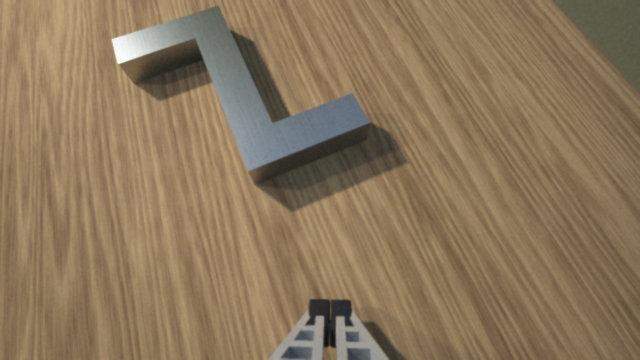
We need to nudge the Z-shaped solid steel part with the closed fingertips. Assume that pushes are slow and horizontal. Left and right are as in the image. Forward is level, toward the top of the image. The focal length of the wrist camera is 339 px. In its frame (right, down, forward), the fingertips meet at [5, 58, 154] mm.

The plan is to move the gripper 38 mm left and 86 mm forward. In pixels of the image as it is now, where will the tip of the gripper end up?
[259, 143]

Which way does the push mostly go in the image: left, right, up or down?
up

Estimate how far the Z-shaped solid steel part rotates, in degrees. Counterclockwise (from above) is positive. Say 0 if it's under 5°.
0
